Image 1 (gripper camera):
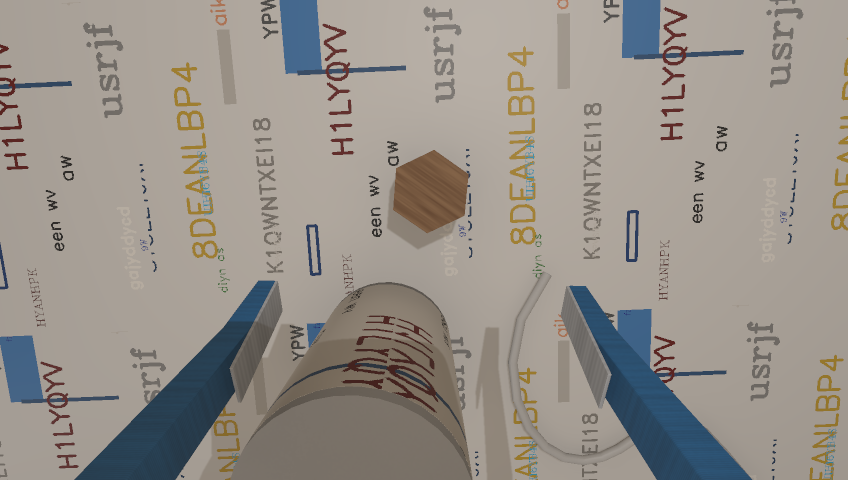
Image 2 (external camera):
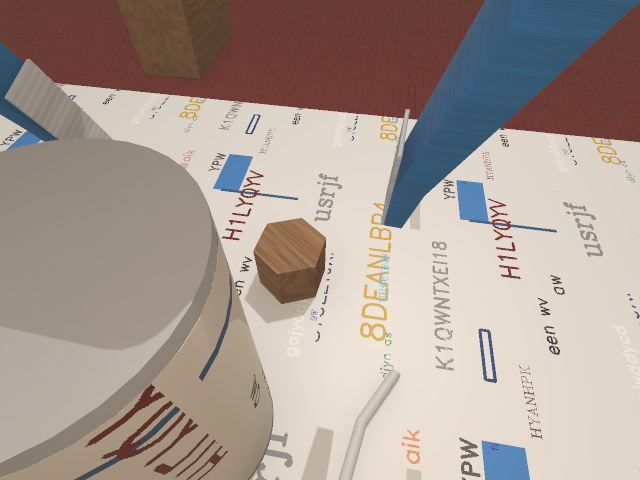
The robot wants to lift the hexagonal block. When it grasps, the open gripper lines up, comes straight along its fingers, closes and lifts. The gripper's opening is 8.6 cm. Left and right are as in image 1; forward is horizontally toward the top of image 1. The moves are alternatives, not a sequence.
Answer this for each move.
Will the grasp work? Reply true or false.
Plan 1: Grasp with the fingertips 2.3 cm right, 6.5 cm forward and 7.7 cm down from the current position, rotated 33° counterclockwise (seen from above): false
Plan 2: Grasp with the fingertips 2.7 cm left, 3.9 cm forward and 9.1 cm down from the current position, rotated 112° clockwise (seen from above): false
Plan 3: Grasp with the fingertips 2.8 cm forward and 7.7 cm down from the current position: true
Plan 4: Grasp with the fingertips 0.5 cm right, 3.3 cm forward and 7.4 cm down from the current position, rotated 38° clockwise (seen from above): true
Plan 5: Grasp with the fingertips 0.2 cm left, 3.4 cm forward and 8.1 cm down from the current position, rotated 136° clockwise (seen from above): true
